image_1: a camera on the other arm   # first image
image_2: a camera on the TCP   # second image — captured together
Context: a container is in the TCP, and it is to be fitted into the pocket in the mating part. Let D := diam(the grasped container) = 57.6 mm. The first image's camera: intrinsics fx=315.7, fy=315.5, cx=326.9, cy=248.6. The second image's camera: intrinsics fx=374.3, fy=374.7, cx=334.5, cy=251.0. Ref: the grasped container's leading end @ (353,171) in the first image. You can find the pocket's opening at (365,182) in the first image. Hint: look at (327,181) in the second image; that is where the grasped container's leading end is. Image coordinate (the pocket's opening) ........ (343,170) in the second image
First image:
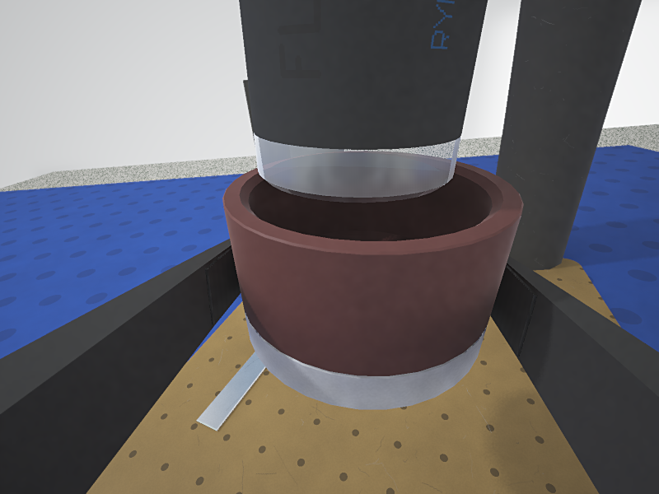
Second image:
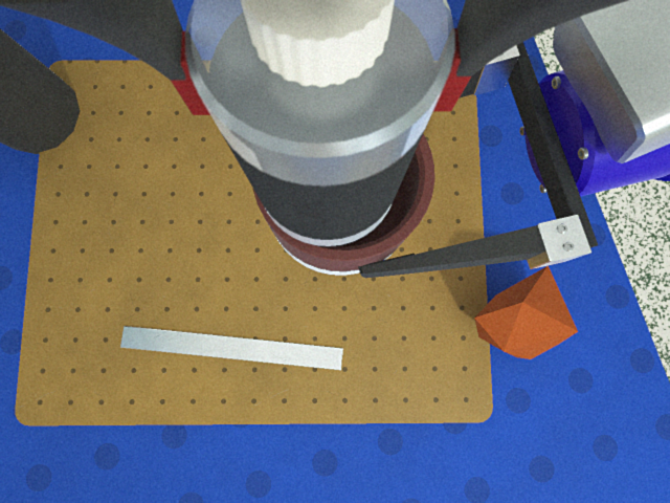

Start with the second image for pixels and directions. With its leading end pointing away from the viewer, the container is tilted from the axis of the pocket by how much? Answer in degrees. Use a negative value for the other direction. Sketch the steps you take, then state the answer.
Leading end at (327,181)
50 mm back along its center line: (324,115)
If it were straight, that would be at (327,117)
The difference has a component of 2.2 px away from the viewer
At about 3.09 px/mm, that's 2.2 / 3.09 = 0.7 mm
Its tail end leans asin(0.7 / 50) = 1° that way, so its leading end points toward the viewer
Final answer: -1
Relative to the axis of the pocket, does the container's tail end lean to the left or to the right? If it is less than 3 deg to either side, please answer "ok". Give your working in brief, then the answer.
Leading end at (327,181)
50 mm back along its center line: (324,115)
If it were straight, that would be at (327,117)
The difference has a component of 3.5 px to the left
At about 3.38 px/mm, that's 3.5 / 3.38 = 1.0 mm
Its tail end leans asin(1.0 / 50) = 1° that way, so its leading end points to the right
Final answer: ok
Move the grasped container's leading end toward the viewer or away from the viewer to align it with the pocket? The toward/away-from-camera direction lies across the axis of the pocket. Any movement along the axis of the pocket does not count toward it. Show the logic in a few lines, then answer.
The second image: leading end at (327,181), pocket at (343,170)
The first image: leading end at (353,171), pocket at (365,182)
Let g be the gap along the axis, d the offset away from the second image's camera, and s the offset to the right in the second image
s ≈ -6.5 mm
In the second image it looks -5.3 mm out along the axis: 0.4 g + 0.92 d + 0.05 s = -5.3
In the first image it looks 3.2 mm out along the axis: 0.95 g - 0.08 d - 0.3 s = 3.2
Solving: g = 0.8 mm, d = -5.8 mm
Final answer: away
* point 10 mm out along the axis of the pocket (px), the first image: (367,146)
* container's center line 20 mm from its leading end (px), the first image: (356,100)
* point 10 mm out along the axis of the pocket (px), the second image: (344,160)
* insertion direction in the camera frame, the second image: [-0.02, 0.19, 0.98]
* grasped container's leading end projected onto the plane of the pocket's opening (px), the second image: (327,182)
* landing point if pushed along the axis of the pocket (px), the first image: (353,174)
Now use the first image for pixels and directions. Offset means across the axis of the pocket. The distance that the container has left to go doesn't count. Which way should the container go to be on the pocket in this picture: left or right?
right
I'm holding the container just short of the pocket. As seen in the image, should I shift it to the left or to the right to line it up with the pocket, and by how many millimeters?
To the right, 3.7 mm
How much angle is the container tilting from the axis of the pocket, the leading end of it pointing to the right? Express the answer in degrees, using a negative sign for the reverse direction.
-1
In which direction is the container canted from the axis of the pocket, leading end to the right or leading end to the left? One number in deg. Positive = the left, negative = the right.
1
